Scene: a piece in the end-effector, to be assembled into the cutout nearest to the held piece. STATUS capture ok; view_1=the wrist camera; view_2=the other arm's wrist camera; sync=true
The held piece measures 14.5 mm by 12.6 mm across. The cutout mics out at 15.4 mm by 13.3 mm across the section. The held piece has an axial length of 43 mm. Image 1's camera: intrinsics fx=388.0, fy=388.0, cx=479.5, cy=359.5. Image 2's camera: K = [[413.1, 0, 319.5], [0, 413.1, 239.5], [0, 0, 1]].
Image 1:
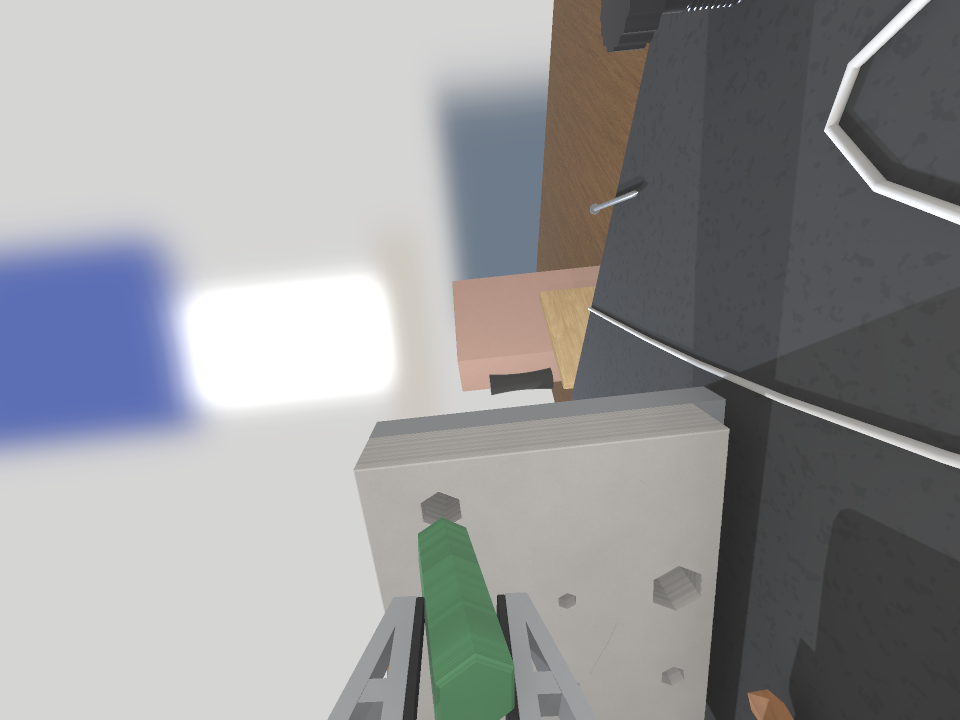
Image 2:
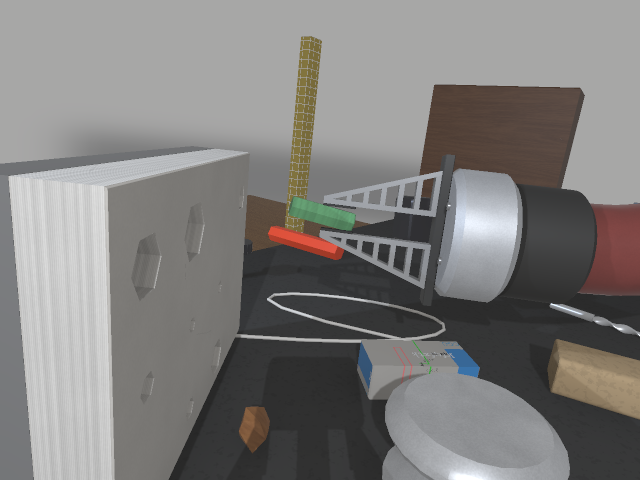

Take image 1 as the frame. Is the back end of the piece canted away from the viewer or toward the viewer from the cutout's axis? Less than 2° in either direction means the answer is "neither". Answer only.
toward
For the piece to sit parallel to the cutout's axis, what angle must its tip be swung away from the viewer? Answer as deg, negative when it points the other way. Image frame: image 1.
-11
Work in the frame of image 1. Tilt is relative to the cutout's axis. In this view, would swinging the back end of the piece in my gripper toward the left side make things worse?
No
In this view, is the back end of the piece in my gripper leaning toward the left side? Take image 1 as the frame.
No
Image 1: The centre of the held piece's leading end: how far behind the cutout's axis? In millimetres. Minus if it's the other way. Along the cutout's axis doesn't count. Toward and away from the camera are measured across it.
-14
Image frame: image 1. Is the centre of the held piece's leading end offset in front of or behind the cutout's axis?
in front
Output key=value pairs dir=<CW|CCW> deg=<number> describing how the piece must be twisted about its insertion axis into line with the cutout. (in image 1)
dir=CCW deg=6
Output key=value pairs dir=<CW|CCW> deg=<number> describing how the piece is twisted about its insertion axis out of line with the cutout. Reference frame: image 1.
dir=CW deg=6
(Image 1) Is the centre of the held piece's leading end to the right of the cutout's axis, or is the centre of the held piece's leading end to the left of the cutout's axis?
right
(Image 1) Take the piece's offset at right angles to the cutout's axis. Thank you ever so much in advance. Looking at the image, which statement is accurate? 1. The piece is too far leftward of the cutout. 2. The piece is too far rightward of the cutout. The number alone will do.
2
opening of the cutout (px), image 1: (441, 511)
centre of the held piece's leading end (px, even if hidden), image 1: (442, 542)
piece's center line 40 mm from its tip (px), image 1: (472, 679)
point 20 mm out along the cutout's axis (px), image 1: (437, 555)
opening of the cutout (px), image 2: (241, 197)
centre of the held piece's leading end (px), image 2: (290, 205)
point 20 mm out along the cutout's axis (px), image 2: (273, 201)
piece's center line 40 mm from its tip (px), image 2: (347, 221)
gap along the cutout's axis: 30 mm
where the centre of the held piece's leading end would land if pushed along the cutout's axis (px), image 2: (245, 200)
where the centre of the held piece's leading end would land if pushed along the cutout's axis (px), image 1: (447, 477)
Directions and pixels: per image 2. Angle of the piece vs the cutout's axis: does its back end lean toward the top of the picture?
no
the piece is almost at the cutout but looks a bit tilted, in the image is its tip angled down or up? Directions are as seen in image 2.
its tip is angled up.
